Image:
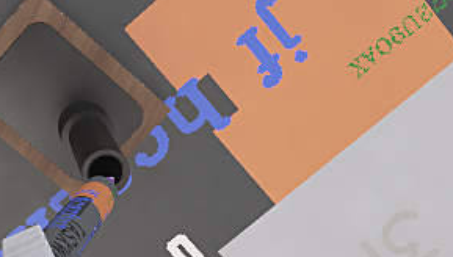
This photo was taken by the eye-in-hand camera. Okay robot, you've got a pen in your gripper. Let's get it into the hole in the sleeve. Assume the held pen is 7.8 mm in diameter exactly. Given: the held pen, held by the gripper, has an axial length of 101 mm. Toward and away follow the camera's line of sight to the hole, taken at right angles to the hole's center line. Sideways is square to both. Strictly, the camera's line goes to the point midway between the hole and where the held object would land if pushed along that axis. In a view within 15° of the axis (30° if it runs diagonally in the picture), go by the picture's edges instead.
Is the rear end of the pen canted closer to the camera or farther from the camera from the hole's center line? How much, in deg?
closer, 11°
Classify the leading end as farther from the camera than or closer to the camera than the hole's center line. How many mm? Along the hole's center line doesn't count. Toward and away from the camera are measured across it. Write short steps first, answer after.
Leading end at (111, 178), hole at (106, 172)
Gap along the axis ≈ 9.6 mm
Pushed straight in, it lands at (106, 167)
Its miss has a component of 4.8 px closer to the camera
Scale that way ≈ 3.91 px/mm
Offset = 4.8 / 3.91 = 1.2 mm
=> closer, 1.2 mm
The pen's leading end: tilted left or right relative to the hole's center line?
right
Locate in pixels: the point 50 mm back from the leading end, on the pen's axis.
(59, 245)
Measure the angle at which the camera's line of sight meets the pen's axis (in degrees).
17°
